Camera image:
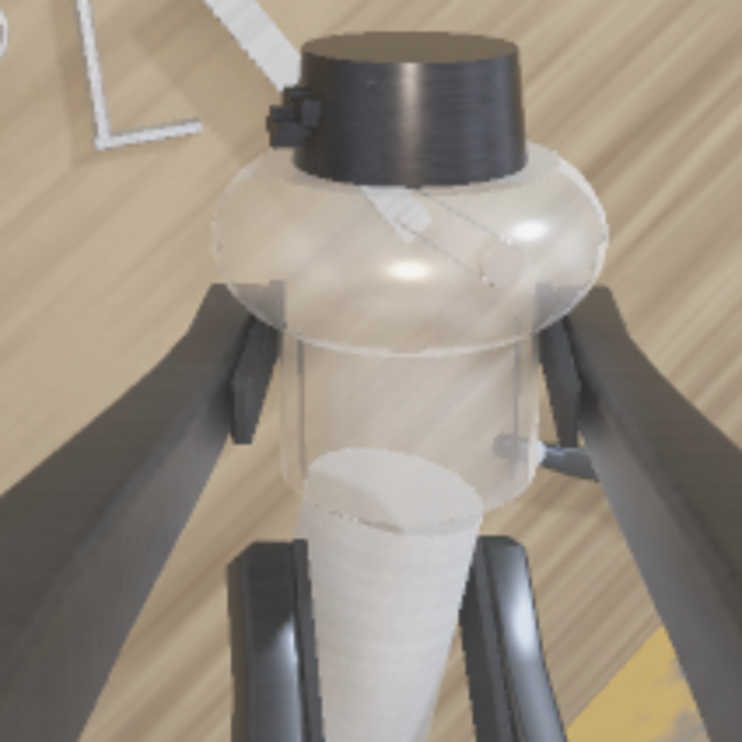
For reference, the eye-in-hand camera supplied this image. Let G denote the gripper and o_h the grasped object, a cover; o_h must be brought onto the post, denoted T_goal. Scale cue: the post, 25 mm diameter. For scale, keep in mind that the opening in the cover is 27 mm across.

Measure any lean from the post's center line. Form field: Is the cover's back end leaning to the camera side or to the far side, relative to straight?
The back end leans 4° to the camera side.

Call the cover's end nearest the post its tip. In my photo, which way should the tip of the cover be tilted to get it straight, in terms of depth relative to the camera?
Toward the camera

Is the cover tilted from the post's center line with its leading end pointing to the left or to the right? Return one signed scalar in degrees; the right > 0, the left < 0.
12

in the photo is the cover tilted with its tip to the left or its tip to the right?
right
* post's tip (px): [395, 489]
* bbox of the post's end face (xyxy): [307, 448, 482, 536]
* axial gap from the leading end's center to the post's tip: 11.8 mm

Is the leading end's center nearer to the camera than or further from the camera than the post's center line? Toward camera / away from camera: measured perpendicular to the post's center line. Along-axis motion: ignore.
nearer

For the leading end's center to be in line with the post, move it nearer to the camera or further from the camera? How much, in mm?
16.3 mm further
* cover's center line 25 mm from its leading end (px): [409, 269]
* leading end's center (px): [408, 460]
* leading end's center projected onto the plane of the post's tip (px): [388, 546]
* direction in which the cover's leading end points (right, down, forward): [-0.01, 0.97, 0.23]
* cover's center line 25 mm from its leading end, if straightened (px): [452, 271]
